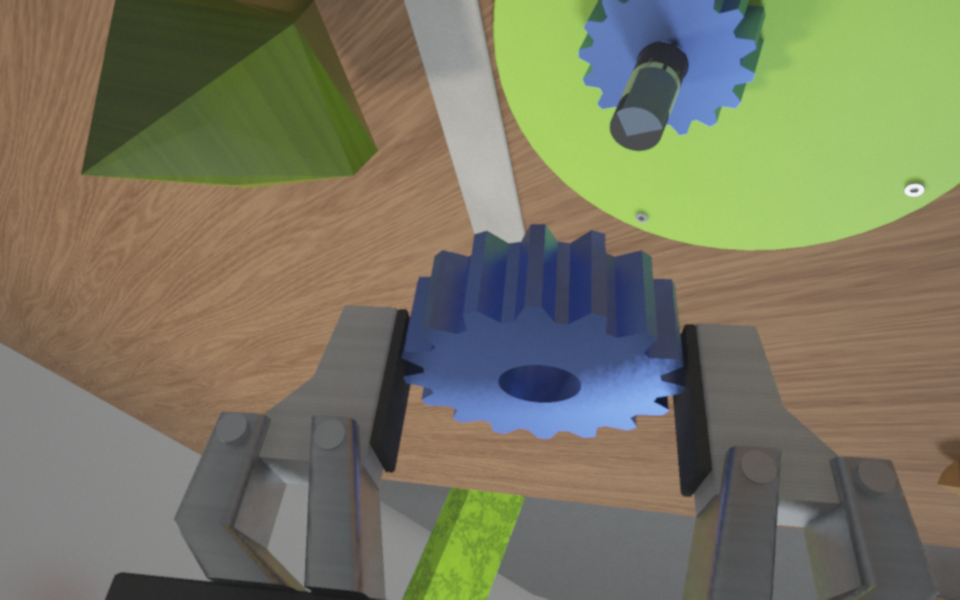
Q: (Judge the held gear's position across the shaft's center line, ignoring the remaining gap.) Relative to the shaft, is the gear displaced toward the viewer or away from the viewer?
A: Toward the viewer

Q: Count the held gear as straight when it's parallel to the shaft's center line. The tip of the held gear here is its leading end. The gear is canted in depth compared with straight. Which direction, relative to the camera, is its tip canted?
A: Away from the camera

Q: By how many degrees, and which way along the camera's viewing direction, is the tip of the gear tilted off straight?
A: 4° away from the camera

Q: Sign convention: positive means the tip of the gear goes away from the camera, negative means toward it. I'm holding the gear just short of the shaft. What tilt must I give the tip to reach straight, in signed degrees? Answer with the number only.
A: -4

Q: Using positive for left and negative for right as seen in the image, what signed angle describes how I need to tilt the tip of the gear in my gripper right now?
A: -17°
